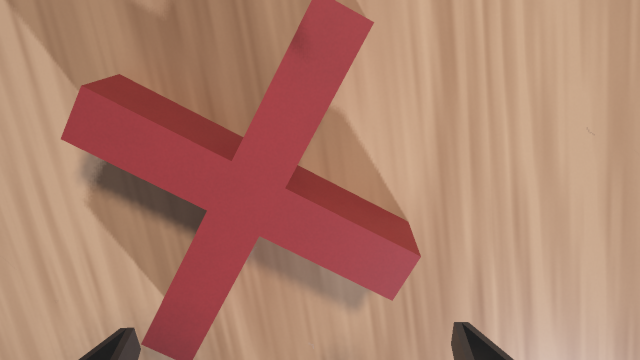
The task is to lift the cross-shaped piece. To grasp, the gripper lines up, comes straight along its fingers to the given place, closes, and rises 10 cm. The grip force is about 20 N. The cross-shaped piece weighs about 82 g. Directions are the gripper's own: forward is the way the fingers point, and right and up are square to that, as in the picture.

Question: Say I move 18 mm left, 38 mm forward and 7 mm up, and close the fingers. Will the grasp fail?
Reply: Yes.

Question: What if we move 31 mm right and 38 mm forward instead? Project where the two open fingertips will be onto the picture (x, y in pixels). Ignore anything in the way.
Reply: (291, 228) and (541, 222)

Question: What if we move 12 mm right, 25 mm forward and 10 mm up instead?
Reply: (208, 230) and (486, 223)

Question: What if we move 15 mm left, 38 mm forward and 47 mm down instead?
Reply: (156, 345) and (366, 342)
